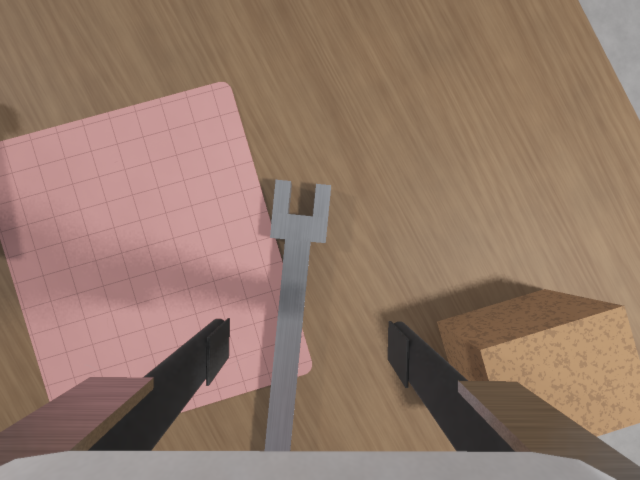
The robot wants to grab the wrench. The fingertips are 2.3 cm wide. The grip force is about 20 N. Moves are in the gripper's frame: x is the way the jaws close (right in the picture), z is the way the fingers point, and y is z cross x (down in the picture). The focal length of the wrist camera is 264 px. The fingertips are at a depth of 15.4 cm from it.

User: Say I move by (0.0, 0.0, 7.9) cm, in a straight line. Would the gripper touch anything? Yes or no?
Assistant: Yes

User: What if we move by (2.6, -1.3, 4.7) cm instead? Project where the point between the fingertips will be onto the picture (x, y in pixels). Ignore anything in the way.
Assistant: (344, 299)

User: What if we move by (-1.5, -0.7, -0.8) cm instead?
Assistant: (283, 331)
